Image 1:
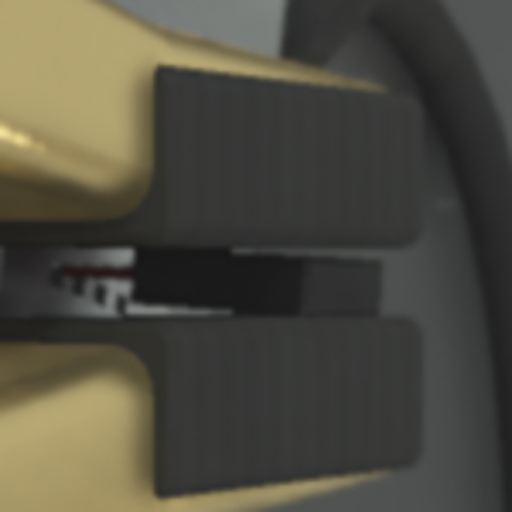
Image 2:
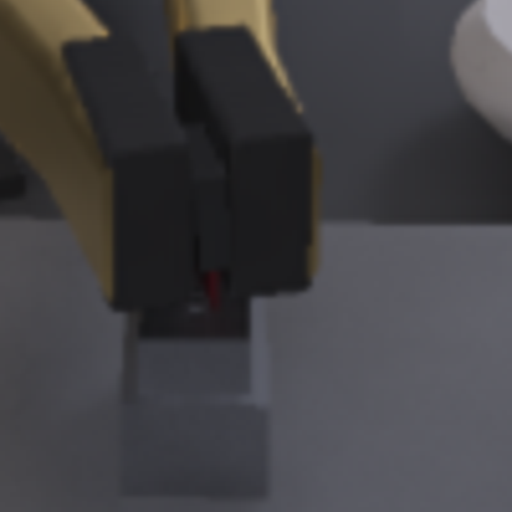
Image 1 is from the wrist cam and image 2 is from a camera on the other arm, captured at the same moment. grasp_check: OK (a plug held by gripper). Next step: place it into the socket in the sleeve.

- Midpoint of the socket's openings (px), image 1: x=89, y=289
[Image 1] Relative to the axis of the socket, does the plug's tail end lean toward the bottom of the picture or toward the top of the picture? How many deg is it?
4° down
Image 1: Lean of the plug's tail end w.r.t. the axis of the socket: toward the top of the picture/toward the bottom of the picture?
Down
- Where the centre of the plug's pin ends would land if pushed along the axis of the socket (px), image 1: x=89, y=270
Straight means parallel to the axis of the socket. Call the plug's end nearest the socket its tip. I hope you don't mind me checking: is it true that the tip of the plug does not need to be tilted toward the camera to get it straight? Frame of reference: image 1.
Yes
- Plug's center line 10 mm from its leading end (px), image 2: x=202, y=210
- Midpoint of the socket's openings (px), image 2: x=195, y=293
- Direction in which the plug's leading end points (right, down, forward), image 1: [-0.89, -0.06, 0.45]
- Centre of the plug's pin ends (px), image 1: x=95, y=270
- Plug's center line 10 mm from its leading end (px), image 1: x=234, y=280
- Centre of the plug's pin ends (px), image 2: x=206, y=288
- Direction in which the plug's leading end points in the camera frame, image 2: [0.04, 0.95, 0.32]
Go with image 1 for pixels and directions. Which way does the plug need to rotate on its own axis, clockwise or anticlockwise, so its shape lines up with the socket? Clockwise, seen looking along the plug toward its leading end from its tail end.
Clockwise
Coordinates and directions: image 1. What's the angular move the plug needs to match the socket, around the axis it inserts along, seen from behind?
14 degrees clockwise
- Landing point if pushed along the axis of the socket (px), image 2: x=206, y=291
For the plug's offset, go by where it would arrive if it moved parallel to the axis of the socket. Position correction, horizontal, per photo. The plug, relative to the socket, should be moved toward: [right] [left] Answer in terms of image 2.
Left
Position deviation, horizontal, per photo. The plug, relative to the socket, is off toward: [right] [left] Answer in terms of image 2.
Right
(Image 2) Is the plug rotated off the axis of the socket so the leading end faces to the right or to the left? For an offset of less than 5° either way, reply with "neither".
neither
